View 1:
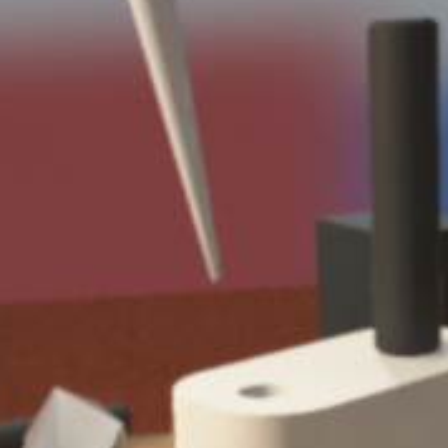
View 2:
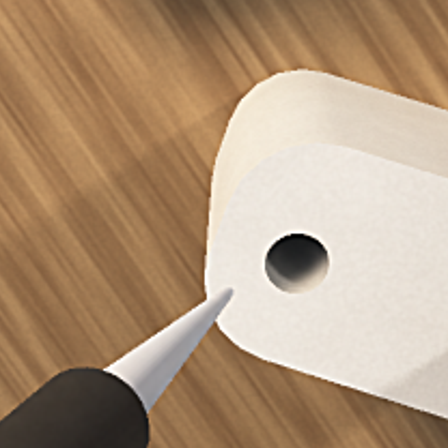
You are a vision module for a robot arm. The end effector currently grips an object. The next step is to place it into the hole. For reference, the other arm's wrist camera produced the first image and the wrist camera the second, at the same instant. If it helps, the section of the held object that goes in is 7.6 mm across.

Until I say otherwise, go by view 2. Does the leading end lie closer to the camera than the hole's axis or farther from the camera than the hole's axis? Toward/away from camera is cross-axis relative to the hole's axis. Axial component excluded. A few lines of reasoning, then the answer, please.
View 2: leading end at [228, 292], hole at [296, 263]
View 1: leading end at [217, 278], hole at [263, 391]
Let g be the gap along the axis, d the offset away from view 2's camera, and s the offset to the right in view 2
s ≈ -9.1 mm
In view 2 it looks 2.5 mm out along the axis: 0.27 g + 0.96 d + 0.07 s = 2.5
In view 1 it looks 18.2 mm out along the axis: 0.96 g - 0.12 d + 0.24 s = 18.2
Solving: g = 20.9 mm, d = -2.6 mm
=> Closer
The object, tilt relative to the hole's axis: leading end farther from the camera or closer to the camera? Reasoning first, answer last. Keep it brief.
Leading end at [228, 292]
50 mm back along its center line: [105, 410]
If it were straight, that would be at [224, 435]
The difference has a component of 24.4 px closer to the camera
At about 9.21 px/mm, that's 24.4 / 9.21 = 2.6 mm
Its tail end leans asin(2.6 / 50) = 3° that way, so its leading end points farther from the camera
=> Farther
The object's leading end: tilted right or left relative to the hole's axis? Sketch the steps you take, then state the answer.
Leading end at [228, 292]
50 mm back along its center line: [105, 410]
If it were straight, that would be at [224, 435]
The difference has a component of 118.1 px left
At about 10.01 px/mm, that's 118.1 / 10.01 = 11.8 mm
Its tail end leans asin(11.8 / 50) = 14° that way, so its leading end points right
=> Right
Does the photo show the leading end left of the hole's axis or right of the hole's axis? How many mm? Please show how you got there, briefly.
Leading end at [228, 292], hole at [296, 263]
Gap along the axis ≈ 20.8 mm
Pushed straight in, it lands at [229, 249]
Its miss has a component of 66.8 px left
Scale that way ≈ 7.33 px/mm
Offset = 66.8 / 7.33 = 9.1 mm
=> Left, 9.1 mm
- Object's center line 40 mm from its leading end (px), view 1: [159, 27]
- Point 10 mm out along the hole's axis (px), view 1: [260, 332]
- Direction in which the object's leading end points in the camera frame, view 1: [0.21, 0.88, 0.42]
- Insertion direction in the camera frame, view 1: [0.05, 0.96, 0.26]
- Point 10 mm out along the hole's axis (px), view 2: [299, 284]
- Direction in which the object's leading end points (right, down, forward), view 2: [0.42, -0.30, 0.86]
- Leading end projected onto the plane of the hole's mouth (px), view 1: [223, 404]
